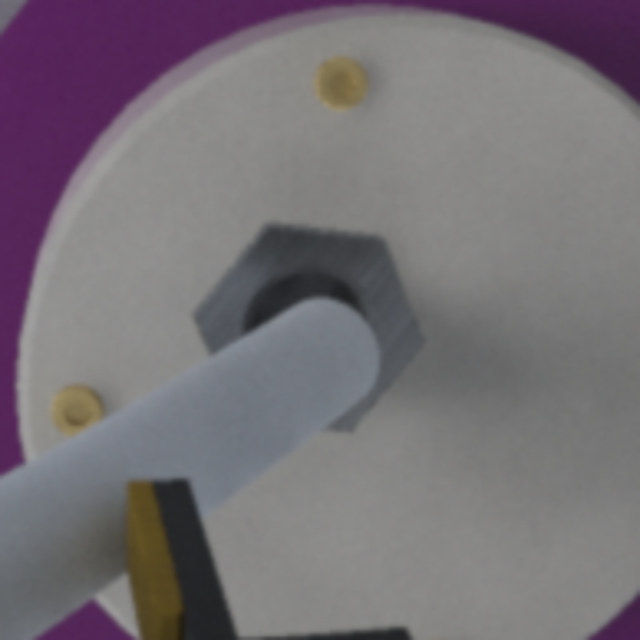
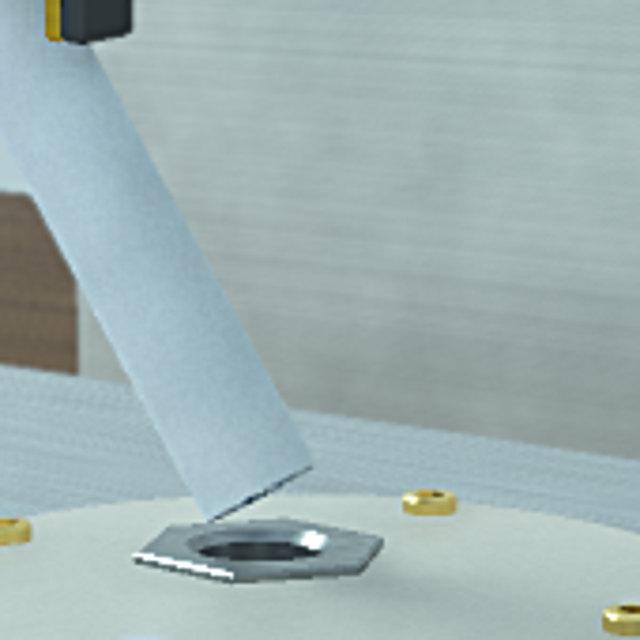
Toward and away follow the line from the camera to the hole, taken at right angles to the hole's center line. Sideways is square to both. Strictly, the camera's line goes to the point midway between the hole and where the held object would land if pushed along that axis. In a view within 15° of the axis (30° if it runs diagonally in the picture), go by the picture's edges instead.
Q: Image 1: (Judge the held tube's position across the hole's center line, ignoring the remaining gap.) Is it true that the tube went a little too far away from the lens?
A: Yes
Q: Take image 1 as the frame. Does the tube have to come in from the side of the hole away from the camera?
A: Yes
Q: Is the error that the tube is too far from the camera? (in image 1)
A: Yes
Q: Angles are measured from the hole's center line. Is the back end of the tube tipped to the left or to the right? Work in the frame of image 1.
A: left
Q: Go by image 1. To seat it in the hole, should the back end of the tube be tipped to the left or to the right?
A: right
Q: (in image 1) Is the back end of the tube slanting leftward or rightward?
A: It slants leftward.
